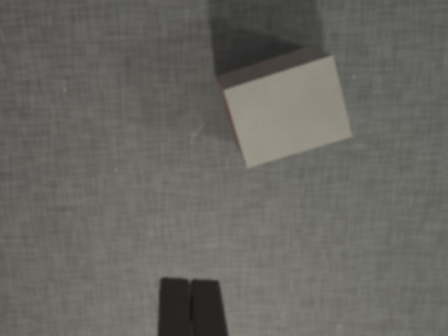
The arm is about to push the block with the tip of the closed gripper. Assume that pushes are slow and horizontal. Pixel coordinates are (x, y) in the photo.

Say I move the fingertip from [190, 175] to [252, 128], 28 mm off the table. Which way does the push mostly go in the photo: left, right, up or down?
right

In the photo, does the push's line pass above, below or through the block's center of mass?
Through it

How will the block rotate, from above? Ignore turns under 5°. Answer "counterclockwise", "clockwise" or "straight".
straight
